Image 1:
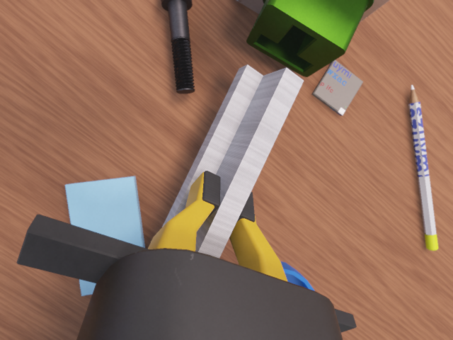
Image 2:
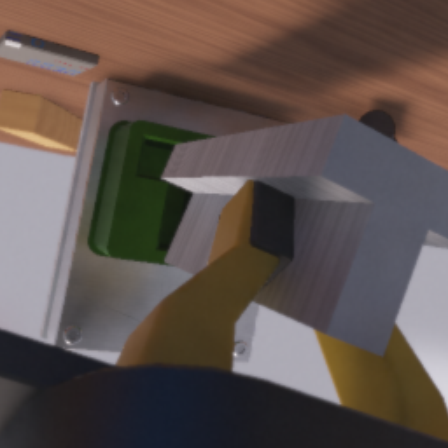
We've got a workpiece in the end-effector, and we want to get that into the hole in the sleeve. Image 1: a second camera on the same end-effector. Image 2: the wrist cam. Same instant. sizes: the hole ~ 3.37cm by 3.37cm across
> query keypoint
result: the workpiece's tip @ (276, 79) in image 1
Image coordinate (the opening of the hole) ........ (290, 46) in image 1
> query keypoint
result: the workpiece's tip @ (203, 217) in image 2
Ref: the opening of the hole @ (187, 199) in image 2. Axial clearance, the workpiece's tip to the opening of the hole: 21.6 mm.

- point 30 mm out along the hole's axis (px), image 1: (266, 95)
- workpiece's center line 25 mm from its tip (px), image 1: (256, 122)
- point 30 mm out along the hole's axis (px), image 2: (215, 201)
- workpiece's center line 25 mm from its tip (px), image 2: (230, 221)
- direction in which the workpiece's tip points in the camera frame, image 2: [-0.43, 0.01, 0.90]
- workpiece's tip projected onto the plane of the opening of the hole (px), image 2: (183, 213)
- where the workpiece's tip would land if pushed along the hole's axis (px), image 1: (294, 43)
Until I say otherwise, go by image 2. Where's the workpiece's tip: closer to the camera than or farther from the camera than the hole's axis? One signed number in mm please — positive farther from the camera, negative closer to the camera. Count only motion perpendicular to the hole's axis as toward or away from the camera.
-0.4
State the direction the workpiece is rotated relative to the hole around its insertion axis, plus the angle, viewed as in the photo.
clockwise, 13.3°
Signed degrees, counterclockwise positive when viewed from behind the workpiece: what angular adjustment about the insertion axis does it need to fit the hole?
+13.3
